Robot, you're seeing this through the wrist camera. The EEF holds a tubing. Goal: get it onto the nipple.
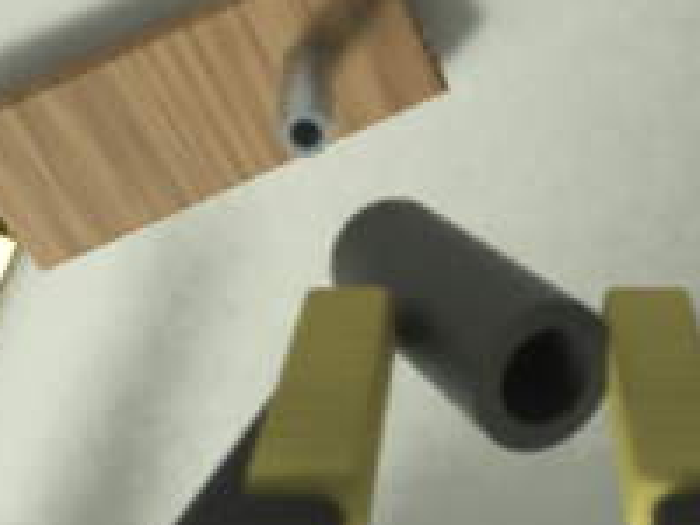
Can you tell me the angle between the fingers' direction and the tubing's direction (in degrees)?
30°

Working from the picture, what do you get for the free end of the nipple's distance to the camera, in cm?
12.7 cm

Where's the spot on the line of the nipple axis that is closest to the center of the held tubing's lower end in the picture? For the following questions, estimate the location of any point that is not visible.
(303, 239)

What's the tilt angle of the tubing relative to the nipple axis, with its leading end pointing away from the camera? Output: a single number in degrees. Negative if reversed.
6

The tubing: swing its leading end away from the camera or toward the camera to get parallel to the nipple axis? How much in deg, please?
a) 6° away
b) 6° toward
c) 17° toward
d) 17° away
b

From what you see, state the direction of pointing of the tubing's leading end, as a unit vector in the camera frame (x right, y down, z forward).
[-0.51, -0.29, 0.81]

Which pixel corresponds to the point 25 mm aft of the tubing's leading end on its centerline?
(520, 356)

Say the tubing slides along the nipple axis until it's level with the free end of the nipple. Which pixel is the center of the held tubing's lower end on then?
(374, 150)

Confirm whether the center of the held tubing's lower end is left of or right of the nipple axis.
Right

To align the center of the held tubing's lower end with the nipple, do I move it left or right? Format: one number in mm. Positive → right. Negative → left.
-7.8

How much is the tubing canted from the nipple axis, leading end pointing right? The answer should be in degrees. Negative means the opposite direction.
-20

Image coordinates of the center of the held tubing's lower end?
(389, 257)

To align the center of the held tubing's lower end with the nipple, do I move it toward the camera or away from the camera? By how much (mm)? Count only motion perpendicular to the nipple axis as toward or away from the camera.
Toward, 2.4 mm

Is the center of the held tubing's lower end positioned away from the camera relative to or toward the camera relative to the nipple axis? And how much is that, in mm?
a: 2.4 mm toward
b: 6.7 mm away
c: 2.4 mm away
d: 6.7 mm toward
c

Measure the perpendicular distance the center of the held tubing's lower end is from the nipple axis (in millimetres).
8.2 mm
